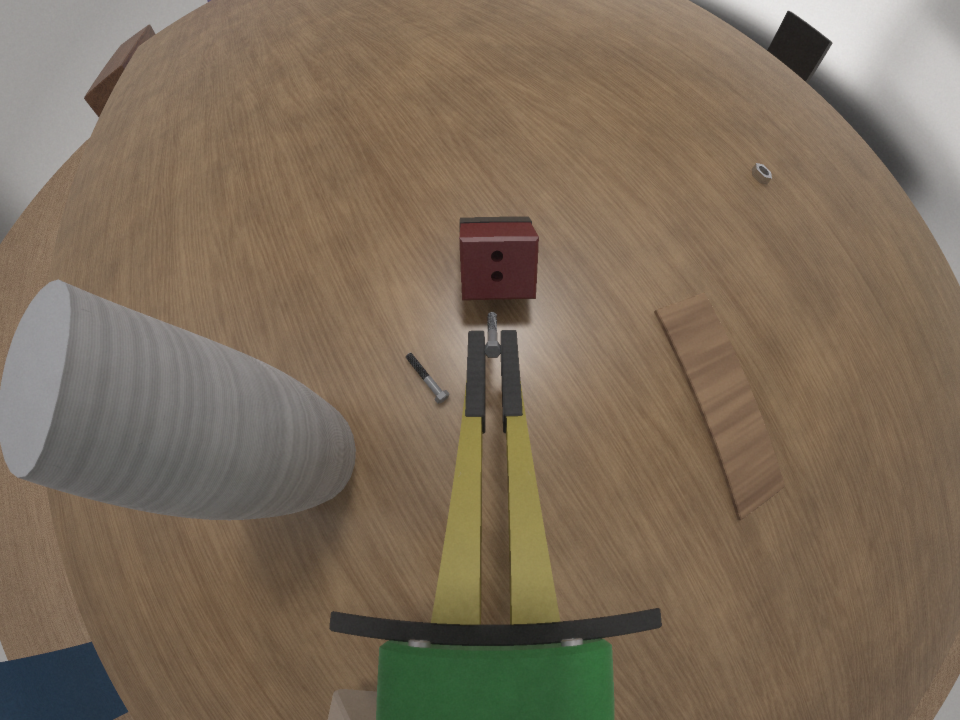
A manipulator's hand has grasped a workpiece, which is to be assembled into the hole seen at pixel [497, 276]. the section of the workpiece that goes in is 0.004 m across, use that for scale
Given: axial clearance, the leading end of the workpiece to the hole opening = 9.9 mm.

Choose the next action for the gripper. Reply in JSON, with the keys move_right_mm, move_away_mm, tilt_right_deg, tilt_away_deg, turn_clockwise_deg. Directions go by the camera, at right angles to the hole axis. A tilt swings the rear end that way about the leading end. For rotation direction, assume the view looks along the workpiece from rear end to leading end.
{"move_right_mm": 4.4, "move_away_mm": -14.1, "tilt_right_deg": 2, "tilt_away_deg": 0, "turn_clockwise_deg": 0}
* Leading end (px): [492, 315]
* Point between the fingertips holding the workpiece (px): [492, 340]
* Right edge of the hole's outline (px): [503, 275]
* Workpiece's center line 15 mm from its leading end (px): [492, 333]
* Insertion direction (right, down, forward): [-0.02, -0.58, 0.82]
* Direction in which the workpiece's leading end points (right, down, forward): [0.02, -0.59, 0.81]
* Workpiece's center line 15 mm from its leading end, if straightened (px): [493, 333]
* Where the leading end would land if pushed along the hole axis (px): [491, 305]
